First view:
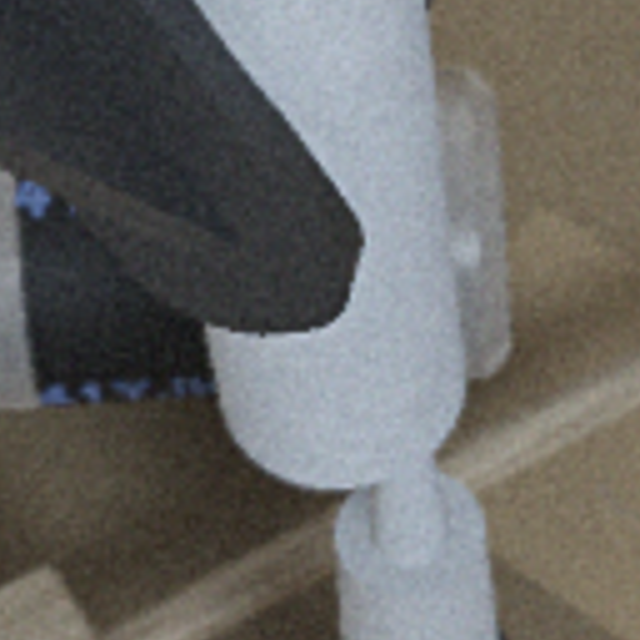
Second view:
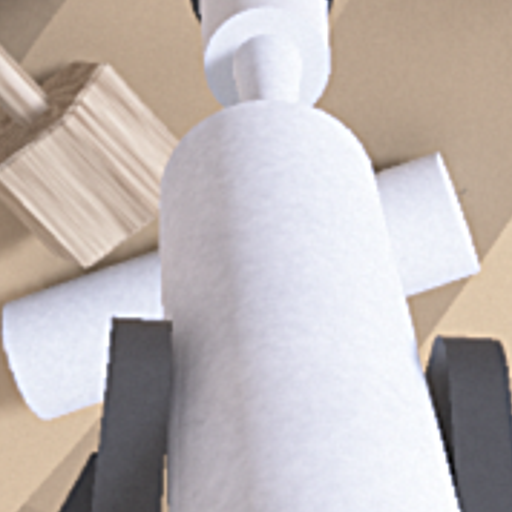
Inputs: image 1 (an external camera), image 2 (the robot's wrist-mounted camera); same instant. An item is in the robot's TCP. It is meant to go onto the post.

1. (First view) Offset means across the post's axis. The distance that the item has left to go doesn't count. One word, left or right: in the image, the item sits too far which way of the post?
left

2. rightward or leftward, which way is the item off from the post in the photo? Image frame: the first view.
leftward

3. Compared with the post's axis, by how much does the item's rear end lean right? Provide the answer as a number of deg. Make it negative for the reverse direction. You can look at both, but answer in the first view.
-1.5

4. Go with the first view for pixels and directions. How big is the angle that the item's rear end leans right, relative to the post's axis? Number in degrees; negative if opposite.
-1.5

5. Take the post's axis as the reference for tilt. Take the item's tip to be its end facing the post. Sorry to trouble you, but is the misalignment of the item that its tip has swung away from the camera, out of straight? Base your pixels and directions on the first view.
Yes

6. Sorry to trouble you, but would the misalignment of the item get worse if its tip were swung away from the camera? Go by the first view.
Yes

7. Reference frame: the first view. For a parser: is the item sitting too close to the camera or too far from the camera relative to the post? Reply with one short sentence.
It is too far from the camera.

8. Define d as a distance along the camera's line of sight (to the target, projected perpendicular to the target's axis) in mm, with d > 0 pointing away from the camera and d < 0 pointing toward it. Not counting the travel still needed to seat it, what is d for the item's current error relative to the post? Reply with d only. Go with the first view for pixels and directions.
1.1
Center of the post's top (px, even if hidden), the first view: (401, 433)
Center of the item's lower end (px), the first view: (343, 383)
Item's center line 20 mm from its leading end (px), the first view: (312, 185)
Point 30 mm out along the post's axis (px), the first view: (373, 117)
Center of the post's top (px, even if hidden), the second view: (270, 126)
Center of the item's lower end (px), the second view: (267, 196)
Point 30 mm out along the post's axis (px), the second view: (285, 355)
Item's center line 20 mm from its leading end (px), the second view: (289, 356)
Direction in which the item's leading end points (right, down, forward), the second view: [-0.09, -0.43, 0.90]
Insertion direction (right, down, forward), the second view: [-0.05, -0.42, 0.91]
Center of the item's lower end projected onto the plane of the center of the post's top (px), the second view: (265, 169)
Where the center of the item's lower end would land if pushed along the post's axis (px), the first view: (347, 423)

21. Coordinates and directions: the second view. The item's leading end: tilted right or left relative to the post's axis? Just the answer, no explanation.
Left

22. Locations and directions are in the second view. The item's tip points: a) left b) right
a
